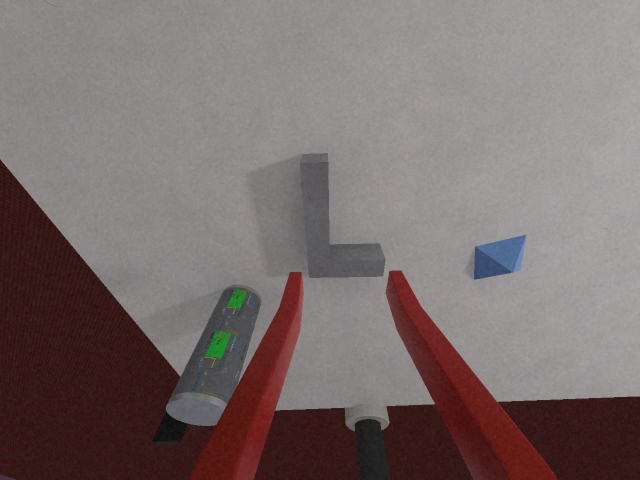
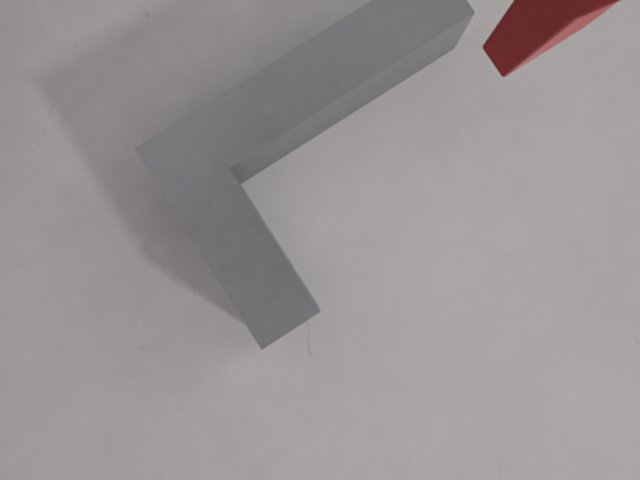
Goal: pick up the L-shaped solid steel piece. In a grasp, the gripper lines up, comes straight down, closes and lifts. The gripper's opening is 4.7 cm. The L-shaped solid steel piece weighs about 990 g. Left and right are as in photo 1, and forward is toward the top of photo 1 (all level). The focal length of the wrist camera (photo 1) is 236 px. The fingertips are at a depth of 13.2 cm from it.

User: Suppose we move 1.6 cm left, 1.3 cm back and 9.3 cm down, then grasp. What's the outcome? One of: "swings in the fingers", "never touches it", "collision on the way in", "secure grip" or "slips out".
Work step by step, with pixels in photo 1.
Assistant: Open fingertips: [293, 224] and [344, 223]
Their height above the table: 3.4 cm
Way in: clear.
Between the pads: nothing. They close 0.3 cm short of it.
Answer: never touches it

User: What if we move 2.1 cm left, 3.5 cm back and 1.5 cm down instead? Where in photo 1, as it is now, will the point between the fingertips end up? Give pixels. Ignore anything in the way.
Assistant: [310, 305]

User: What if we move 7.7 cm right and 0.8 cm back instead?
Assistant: [478, 294]

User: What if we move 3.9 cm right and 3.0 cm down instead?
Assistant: [401, 252]

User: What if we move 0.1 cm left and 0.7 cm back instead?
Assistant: [343, 292]
